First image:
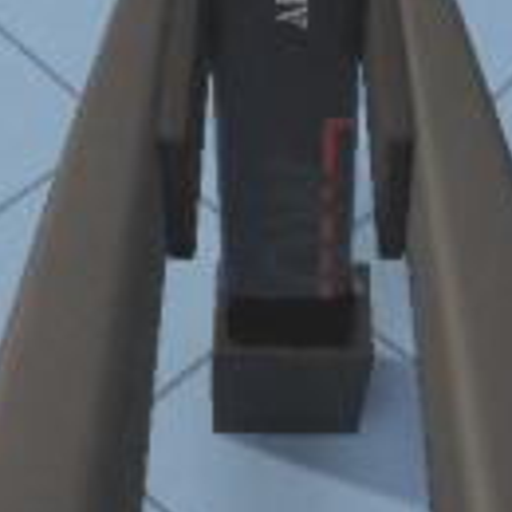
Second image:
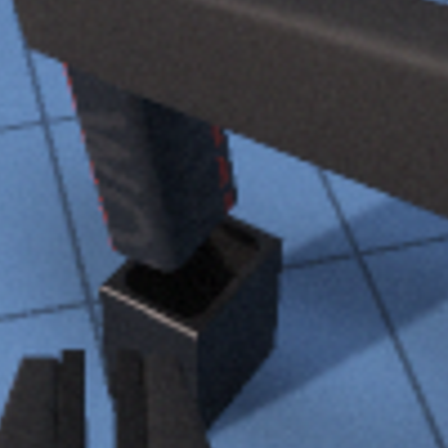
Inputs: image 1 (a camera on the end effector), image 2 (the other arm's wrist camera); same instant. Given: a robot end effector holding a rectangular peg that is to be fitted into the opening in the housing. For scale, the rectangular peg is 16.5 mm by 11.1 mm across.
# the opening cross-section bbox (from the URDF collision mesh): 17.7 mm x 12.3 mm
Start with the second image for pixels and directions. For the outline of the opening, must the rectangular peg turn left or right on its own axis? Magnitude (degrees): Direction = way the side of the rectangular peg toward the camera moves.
0.0 degrees

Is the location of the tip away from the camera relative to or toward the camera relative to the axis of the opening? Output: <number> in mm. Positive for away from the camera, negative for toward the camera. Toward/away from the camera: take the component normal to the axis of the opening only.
0.1

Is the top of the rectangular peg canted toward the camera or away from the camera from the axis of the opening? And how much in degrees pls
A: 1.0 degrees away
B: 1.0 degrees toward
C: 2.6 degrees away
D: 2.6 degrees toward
C

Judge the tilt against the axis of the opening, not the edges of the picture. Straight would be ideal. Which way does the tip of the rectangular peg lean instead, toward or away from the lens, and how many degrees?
Toward the lens, 2.6°

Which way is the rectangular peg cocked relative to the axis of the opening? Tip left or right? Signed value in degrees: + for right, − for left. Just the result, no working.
8.5
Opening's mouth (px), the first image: (293, 307)
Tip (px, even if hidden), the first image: (286, 268)
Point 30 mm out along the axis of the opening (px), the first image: (305, 176)
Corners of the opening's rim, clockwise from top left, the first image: (228, 268), (356, 271), (359, 347), (225, 344)
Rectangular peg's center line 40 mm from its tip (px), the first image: (286, 30)
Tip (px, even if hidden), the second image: (176, 224)
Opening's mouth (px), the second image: (192, 261)
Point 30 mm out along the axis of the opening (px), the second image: (192, 90)
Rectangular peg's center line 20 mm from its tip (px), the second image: (150, 106)
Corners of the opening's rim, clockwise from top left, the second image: (191, 205), (265, 240), (194, 322), (117, 282)
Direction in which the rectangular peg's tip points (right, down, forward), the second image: [0.20, 0.72, 0.67]
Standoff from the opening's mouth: 7.0 mm
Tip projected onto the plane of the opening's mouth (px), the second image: (176, 261)
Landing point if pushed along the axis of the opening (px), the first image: (284, 296)

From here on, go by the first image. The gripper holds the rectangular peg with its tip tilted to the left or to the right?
The tip is tilted to the right.

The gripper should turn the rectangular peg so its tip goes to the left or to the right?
So the tip goes to the left.

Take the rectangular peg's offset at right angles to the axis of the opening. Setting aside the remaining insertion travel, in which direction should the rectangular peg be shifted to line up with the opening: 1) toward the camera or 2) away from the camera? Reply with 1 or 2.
1

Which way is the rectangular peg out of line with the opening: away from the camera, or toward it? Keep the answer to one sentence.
It is out of line away from the camera.
